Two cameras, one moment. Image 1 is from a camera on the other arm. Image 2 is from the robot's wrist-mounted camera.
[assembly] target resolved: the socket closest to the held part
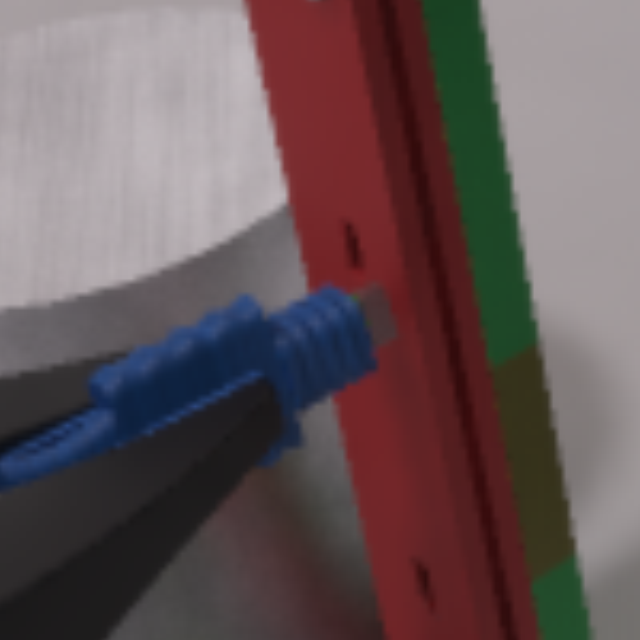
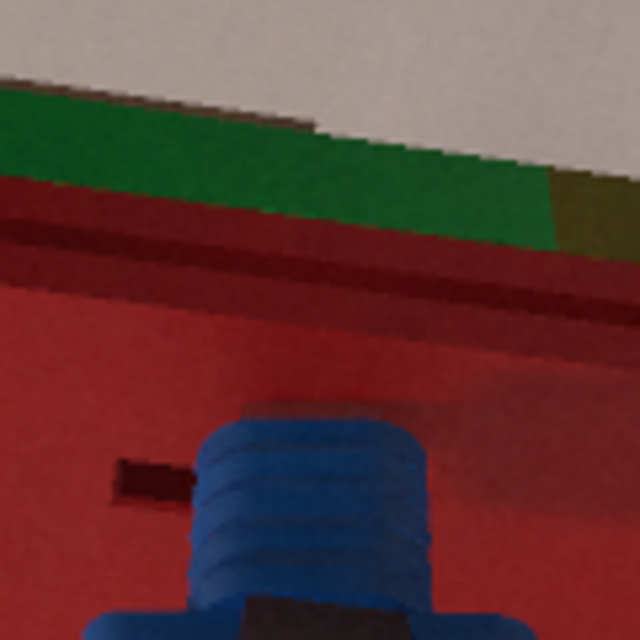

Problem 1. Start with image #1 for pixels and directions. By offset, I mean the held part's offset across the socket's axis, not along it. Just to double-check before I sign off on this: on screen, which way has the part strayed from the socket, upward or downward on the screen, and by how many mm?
Downward, 8 mm

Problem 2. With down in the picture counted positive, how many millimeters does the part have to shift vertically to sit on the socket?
-8 mm

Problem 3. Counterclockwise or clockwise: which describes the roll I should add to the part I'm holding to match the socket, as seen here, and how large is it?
Clockwise, 9°.

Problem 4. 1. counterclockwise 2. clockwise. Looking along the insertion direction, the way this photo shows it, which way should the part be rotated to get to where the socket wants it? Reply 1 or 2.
2

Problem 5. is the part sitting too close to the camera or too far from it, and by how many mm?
too close to the camera, 2 mm

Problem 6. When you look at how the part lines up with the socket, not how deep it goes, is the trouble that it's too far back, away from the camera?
No

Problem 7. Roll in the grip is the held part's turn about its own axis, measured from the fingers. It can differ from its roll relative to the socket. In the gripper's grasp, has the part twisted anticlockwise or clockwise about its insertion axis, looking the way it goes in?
Anticlockwise

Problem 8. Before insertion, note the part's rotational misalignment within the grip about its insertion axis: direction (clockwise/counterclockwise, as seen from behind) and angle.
Counterclockwise, 9°

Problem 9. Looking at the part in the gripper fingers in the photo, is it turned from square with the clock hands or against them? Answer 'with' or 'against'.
against
